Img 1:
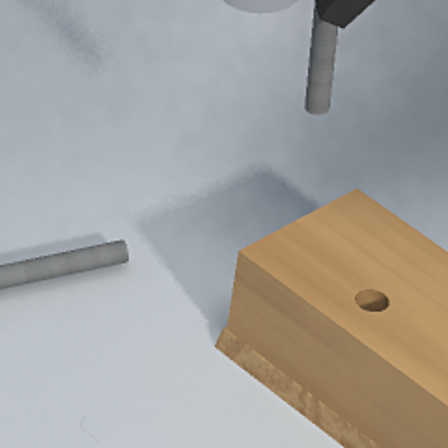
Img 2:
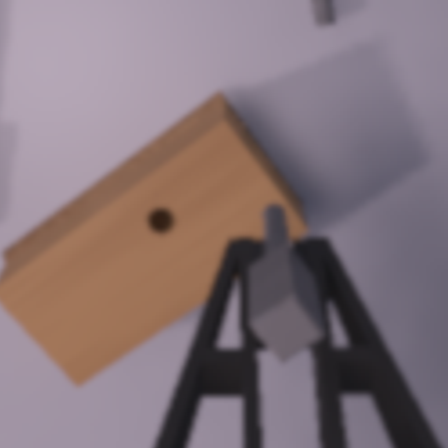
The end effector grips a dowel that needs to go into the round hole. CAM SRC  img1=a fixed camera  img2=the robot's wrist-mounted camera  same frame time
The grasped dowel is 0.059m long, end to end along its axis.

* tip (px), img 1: [317, 107]
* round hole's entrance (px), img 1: [372, 300]
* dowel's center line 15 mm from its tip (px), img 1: [324, 39]
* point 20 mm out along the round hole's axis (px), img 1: [389, 213]
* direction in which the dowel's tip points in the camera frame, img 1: [0.00, 0.70, 0.72]
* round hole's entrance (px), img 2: [161, 220]
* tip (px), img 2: [274, 214]
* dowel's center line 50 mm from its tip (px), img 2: [285, 306]
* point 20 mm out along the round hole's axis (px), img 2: [156, 253]
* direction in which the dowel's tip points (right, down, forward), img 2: [0.03, -0.34, 0.94]
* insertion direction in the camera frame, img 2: [0.00, -0.40, 0.92]
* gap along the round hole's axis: 25.6 mm
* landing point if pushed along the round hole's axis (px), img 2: [267, 176]
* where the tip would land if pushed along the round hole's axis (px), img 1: [298, 219]
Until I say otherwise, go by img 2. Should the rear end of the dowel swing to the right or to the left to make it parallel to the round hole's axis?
right
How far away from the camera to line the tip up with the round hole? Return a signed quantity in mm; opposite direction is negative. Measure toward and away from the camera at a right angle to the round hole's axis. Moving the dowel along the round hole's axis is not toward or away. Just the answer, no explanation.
+10.1
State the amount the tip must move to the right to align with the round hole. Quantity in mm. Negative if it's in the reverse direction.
-23.1
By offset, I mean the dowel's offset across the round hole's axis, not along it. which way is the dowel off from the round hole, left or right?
right
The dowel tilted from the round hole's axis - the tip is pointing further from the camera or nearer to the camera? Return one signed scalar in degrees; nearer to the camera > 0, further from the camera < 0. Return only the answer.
-4
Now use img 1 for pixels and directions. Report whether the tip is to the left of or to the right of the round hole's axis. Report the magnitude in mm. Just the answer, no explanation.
left, 15.9 mm
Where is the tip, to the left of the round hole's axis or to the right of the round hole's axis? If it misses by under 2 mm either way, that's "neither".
left
